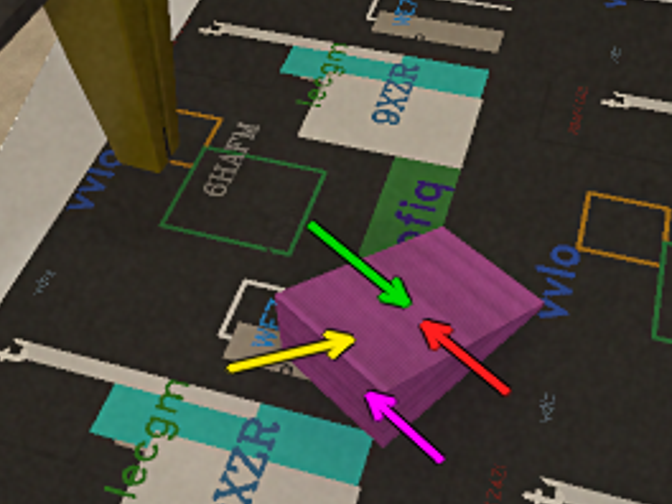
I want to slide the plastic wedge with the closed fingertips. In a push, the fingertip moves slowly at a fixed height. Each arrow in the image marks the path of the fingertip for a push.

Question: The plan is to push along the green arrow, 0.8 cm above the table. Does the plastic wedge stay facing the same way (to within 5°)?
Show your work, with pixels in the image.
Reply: The push goes from (311, 225) to (405, 302).
In the image, it goes mostly right.
The center of mass is at (392, 330). Projected to the push's height, it's at (392, 337).
The push's line passes above the center of mass.
Pushing right, above the center of mass, turns it clockwise.
Answer: No
